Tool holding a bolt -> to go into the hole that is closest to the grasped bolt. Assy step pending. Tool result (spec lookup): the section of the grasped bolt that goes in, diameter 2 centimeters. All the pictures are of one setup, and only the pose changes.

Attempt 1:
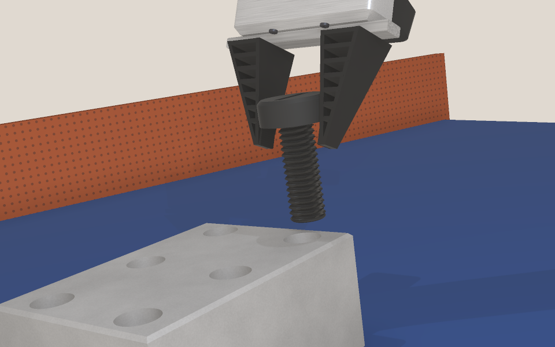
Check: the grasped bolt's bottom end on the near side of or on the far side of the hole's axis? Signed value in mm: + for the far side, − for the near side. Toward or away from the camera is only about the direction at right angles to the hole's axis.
14.2
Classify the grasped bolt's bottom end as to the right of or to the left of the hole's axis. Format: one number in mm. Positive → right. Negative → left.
4.6
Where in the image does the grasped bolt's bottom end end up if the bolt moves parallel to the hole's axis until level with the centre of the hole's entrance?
(309,230)

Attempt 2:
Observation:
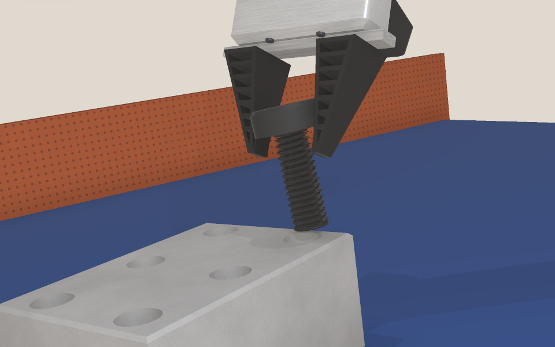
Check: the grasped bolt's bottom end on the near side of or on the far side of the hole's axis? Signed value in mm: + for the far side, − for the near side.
7.9
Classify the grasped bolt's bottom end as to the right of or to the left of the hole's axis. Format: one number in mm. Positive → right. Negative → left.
5.7
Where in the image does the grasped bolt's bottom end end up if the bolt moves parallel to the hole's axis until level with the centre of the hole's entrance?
(312,232)

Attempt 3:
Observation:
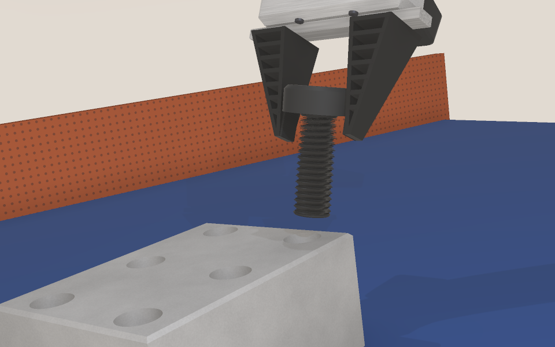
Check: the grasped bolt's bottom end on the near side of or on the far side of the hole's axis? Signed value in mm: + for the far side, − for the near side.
-0.8
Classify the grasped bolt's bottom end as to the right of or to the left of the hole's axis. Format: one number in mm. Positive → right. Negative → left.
6.4
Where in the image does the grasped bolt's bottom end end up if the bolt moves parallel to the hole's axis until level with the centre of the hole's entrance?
(314,236)

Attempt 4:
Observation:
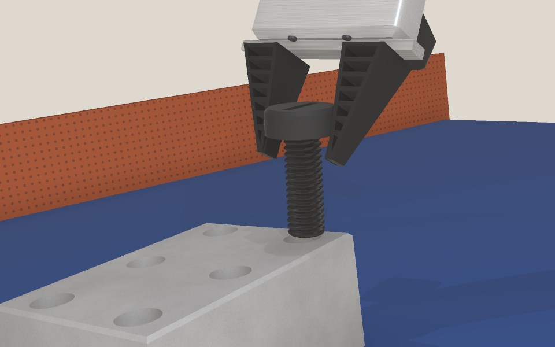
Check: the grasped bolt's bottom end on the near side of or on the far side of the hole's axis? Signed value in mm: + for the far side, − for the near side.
-0.7
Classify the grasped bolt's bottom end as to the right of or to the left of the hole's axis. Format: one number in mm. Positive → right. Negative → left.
2.6
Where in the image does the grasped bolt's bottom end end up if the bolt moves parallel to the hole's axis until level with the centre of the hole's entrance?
(307,237)

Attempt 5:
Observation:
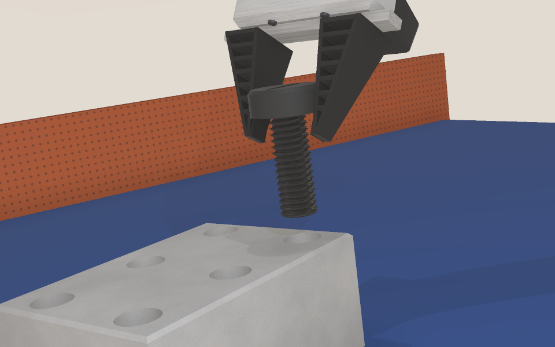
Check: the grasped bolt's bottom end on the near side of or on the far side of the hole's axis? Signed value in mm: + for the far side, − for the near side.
0.0
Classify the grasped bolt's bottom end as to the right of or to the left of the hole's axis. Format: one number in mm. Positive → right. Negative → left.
0.0
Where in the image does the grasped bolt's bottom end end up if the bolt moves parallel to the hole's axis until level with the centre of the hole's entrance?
(302,237)

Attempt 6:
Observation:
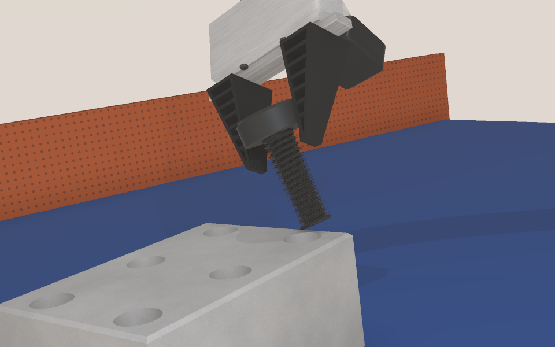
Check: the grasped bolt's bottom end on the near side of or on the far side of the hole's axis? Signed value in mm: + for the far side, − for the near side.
12.8
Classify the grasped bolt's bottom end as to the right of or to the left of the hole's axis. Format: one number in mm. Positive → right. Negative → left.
8.5
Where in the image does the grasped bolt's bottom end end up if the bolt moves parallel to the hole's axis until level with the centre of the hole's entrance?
(317,229)
